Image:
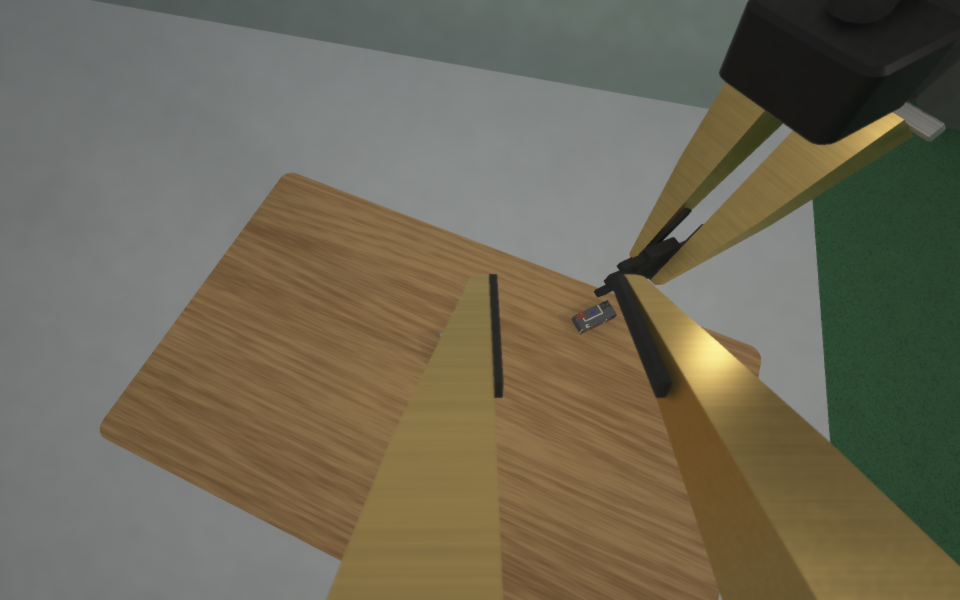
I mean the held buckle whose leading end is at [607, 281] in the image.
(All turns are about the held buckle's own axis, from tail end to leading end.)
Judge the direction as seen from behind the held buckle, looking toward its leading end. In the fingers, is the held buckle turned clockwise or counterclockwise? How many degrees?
counterclockwise, 8.6 degrees
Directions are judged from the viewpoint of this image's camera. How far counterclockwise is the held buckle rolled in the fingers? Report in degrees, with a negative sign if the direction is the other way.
-8.6
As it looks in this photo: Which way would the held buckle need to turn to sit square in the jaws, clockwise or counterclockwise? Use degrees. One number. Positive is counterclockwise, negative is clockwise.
8.6
